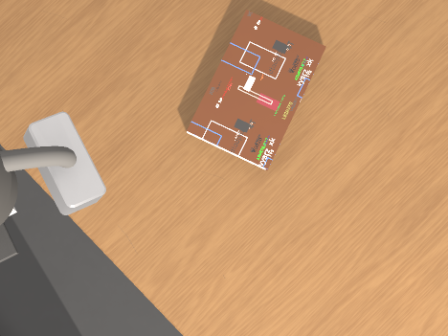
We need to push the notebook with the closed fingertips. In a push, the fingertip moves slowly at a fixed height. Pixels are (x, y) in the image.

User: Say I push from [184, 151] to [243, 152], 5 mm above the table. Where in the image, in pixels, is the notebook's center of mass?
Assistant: [256, 89]

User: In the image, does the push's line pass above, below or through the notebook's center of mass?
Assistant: Below it

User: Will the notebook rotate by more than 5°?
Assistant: Yes.
